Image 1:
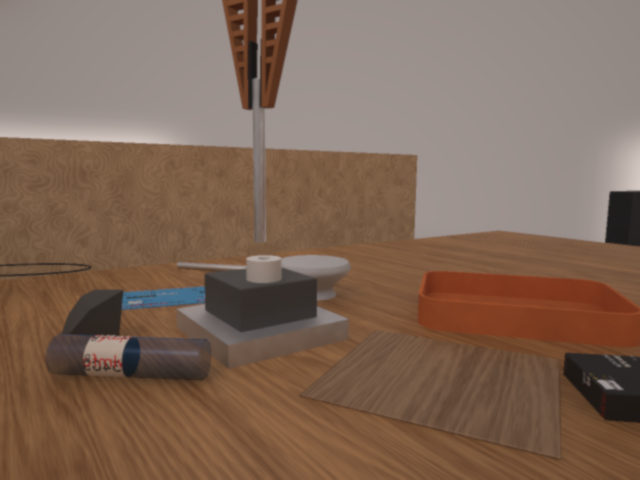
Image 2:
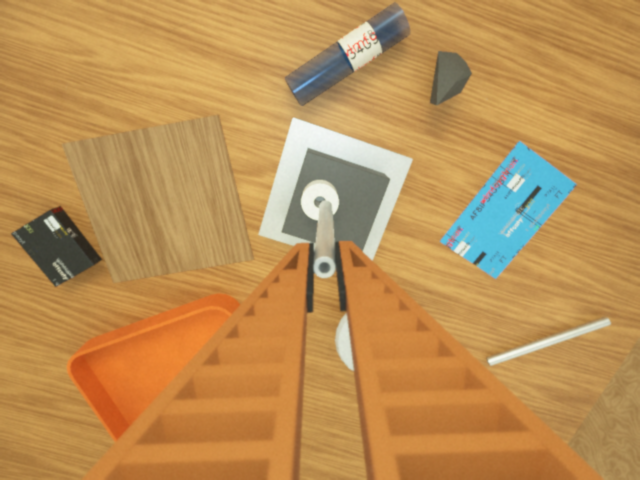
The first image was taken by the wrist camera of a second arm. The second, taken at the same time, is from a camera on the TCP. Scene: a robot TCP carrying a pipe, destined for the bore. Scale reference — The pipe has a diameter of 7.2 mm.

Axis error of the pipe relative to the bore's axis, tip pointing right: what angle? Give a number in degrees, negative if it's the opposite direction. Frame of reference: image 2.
+1
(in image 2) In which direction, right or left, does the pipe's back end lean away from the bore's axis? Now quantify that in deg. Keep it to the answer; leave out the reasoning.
Left, 1°
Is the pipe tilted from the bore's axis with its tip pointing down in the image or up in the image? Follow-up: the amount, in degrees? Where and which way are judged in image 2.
Down, 1°
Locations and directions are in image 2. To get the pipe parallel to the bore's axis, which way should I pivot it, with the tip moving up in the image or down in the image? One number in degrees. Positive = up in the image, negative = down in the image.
+1
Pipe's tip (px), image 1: [260, 241]
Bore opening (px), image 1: [263, 258]
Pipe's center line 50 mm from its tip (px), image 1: [259, 159]
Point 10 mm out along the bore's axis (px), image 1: [263, 242]
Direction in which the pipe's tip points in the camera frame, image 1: [-0.01, 0.99, 0.17]
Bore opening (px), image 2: [319, 202]
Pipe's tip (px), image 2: [325, 206]
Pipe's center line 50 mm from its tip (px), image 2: [325, 230]
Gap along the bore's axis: 10.1 mm
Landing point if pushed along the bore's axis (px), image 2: [325, 202]
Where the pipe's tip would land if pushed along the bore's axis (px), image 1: [260, 257]
